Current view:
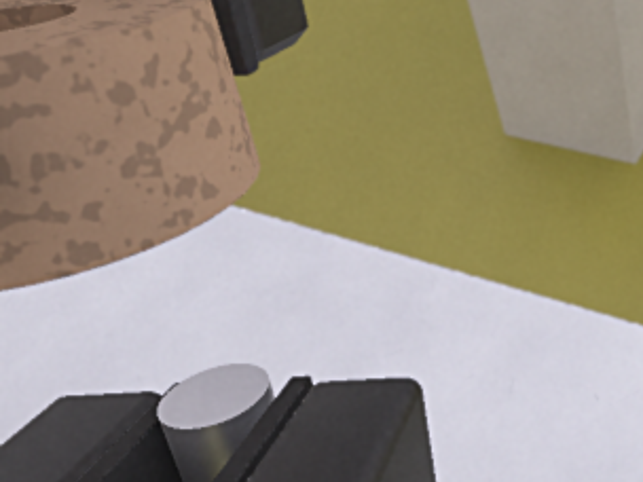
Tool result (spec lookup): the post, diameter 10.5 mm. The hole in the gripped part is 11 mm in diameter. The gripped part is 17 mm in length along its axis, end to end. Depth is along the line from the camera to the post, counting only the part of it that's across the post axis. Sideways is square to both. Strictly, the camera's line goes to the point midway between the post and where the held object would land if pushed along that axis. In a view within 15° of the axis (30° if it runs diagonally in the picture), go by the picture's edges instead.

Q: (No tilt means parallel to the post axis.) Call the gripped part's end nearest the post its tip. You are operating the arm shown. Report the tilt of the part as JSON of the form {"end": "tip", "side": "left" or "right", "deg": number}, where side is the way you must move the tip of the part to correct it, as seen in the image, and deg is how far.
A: {"end": "tip", "side": "left", "deg": 2}
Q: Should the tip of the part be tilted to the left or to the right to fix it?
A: The tip should be tilted to the left.
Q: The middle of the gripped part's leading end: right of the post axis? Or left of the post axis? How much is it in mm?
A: left, 5.4 mm
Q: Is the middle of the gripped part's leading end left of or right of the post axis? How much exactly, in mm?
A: left, 5.4 mm
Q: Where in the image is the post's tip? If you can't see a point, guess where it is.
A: (214, 394)
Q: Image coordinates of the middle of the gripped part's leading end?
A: (76, 205)
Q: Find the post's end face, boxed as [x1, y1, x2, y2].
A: [157, 363, 269, 428]
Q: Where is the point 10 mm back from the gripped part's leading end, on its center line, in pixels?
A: (32, 102)
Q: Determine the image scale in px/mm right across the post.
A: 11.2
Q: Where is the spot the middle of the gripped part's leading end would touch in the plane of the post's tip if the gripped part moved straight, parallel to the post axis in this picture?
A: (151, 403)
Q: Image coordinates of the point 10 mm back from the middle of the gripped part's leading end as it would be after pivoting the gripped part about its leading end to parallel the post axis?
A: (37, 101)
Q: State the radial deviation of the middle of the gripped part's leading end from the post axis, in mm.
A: 6.1 mm
